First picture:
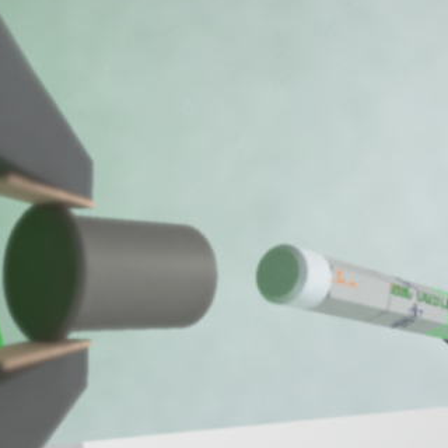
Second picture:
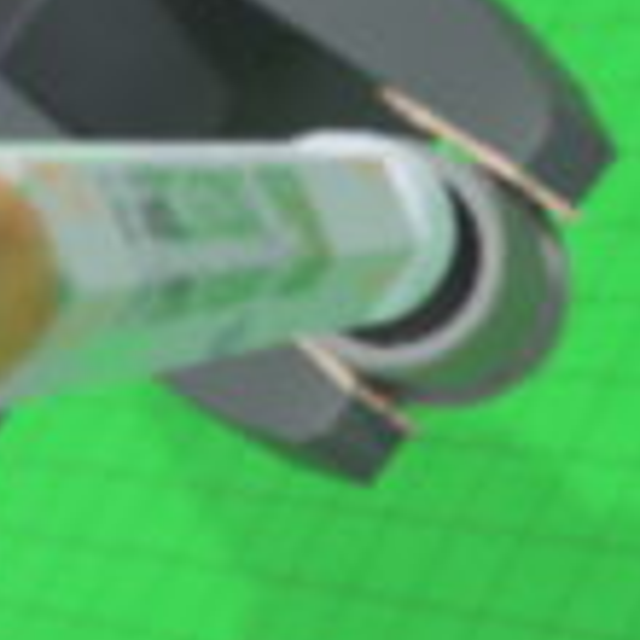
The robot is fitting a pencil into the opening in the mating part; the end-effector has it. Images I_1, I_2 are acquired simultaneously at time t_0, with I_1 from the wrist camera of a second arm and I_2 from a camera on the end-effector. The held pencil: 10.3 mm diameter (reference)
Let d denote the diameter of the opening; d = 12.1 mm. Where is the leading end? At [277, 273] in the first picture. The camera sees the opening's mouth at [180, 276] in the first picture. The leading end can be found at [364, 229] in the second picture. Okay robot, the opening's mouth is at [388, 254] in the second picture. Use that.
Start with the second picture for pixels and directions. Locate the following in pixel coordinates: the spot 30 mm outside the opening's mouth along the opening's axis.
[297, 204]
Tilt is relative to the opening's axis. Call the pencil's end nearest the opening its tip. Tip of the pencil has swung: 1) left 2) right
2
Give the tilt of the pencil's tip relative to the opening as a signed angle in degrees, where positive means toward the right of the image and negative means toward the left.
+3°
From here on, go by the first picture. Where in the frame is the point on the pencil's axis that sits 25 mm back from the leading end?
[357, 293]
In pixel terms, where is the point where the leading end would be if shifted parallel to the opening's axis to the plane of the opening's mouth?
[166, 269]
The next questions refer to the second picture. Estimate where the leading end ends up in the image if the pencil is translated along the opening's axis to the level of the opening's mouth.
[434, 269]
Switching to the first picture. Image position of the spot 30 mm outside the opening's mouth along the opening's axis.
[307, 279]
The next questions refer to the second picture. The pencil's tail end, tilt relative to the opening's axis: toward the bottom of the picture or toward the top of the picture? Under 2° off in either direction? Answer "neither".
Down
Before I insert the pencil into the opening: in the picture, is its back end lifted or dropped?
Dropped
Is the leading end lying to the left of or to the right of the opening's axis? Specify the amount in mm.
Right, 3 mm
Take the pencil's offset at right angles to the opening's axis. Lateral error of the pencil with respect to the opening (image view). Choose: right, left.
Right
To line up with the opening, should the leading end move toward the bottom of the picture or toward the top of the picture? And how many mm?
Up, 1 mm
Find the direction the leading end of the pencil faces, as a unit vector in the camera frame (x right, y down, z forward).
[0.38, -0.03, 0.92]
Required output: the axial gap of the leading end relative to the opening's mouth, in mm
26 mm
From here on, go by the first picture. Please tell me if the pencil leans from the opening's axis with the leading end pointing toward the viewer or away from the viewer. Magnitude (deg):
Toward, 2°
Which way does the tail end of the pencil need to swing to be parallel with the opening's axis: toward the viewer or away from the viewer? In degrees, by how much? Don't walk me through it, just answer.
Toward, 2°
